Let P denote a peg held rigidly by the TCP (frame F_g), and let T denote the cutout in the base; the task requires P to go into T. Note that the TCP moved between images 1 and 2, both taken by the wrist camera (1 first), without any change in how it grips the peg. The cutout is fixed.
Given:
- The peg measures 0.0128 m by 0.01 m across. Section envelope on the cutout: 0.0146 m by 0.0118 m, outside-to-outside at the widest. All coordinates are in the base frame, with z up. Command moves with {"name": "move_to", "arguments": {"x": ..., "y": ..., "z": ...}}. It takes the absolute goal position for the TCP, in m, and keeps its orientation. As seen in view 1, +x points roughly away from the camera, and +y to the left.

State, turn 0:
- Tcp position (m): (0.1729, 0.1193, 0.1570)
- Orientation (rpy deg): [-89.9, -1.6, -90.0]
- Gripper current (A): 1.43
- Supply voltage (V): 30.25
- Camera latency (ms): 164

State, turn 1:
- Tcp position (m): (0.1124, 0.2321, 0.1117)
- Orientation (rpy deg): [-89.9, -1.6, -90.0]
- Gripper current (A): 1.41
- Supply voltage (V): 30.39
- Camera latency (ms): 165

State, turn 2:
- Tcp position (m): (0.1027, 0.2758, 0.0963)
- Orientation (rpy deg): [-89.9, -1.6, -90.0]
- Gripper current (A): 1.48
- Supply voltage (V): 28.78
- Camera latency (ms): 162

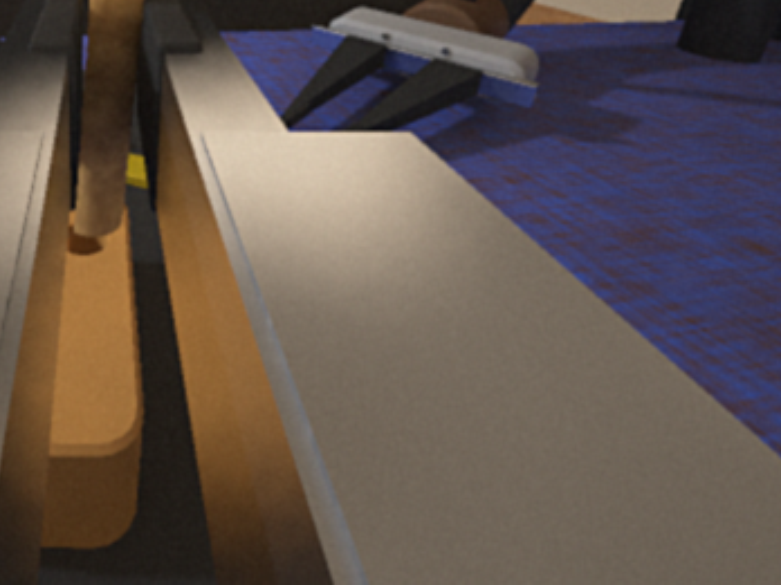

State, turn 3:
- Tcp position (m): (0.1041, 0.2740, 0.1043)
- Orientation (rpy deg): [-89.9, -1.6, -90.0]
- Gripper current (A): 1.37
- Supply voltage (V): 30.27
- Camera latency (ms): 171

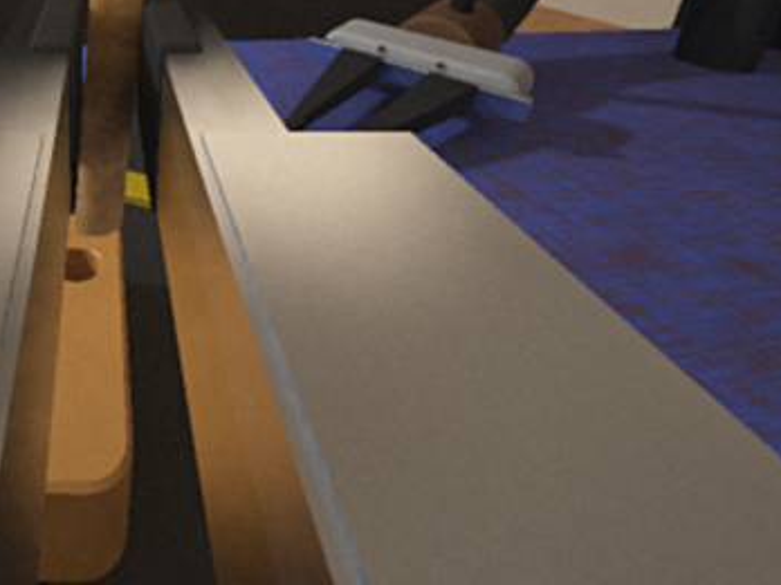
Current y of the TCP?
0.2740 m
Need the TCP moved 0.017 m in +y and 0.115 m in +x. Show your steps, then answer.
Now at (0.1041, 0.2740, 0.1043)
Move by (0.1150, 0.0170, 0.0000)
x: 0.1041 + 0.1150 = 0.2191
y: 0.2740 + 0.0170 = 0.2910
z: 0.1043 + 0.0000 = 0.1043
Final answer: {"name": "move_to", "arguments": {"x": 0.2191, "y": 0.2910, "z": 0.1043}}
